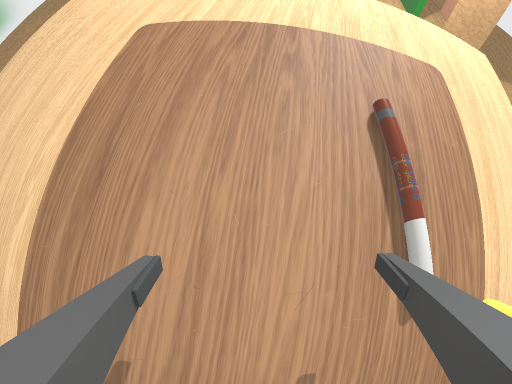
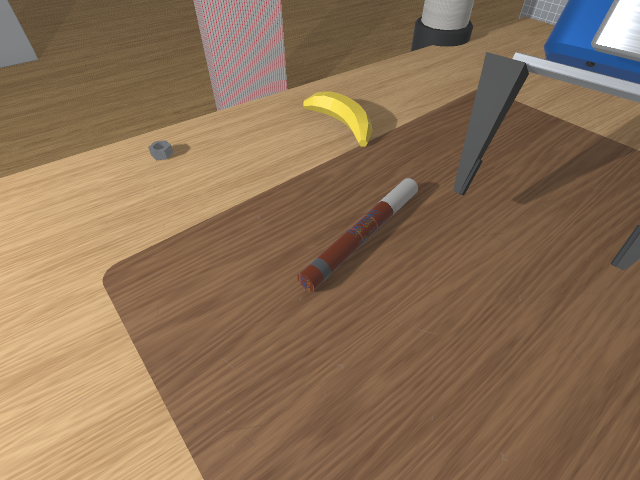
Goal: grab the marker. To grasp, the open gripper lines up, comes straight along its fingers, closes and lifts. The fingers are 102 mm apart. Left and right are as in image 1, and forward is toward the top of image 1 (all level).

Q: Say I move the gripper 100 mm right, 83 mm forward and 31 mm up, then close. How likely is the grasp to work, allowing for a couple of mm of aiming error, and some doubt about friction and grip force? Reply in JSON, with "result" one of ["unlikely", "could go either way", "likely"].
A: {"result": "unlikely"}

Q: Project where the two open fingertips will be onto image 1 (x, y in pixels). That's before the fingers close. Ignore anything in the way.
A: (367, 83) and (486, 112)
